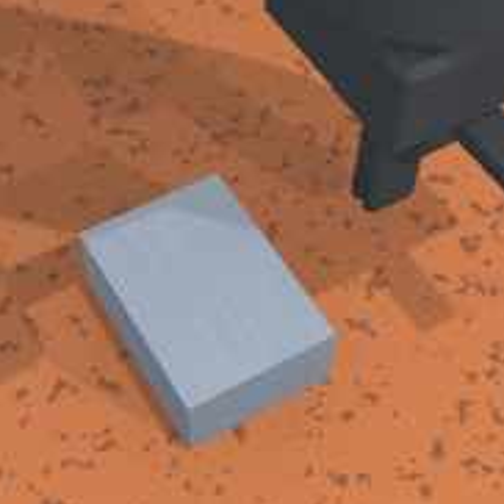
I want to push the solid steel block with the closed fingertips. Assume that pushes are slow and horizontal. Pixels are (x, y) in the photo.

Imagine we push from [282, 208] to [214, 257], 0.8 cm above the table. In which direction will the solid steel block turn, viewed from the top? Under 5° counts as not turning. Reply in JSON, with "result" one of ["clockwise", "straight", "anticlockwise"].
{"result": "anticlockwise"}
